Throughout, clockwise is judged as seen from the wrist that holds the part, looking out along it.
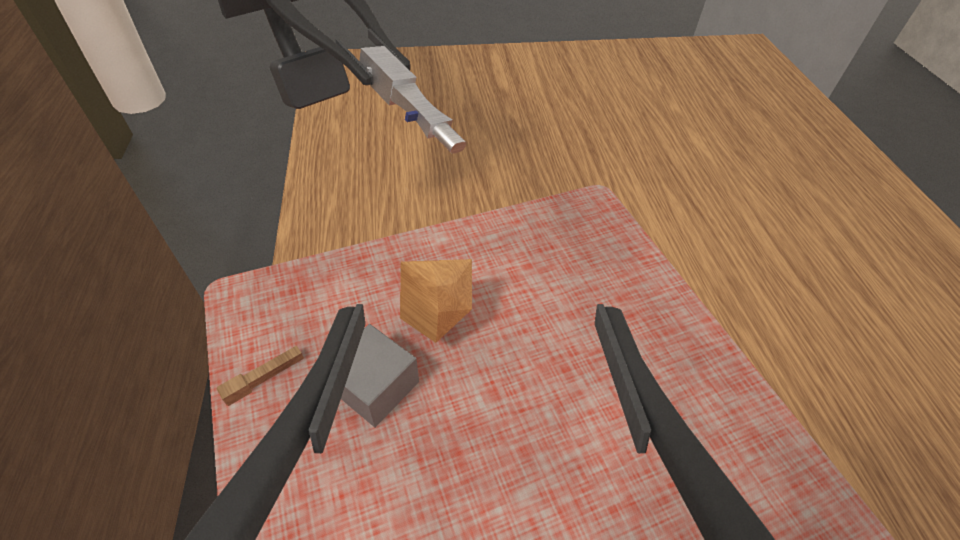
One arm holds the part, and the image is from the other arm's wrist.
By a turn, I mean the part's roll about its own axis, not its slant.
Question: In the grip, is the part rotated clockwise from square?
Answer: no
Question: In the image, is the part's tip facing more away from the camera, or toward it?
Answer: toward
